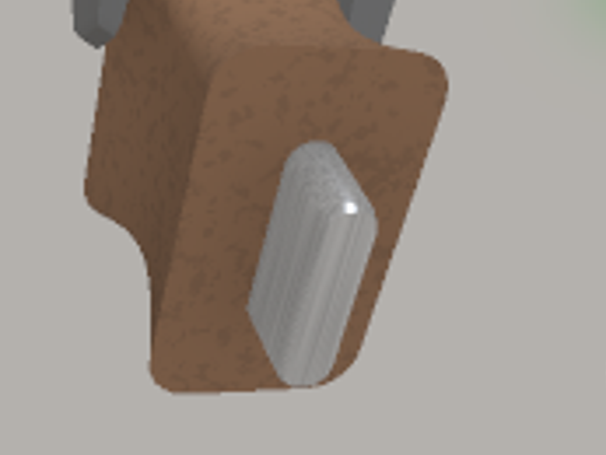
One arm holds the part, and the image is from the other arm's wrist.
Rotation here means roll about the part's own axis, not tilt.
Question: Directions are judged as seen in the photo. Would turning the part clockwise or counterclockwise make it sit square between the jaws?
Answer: Clockwise
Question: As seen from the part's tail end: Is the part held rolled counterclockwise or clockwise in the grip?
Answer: Clockwise
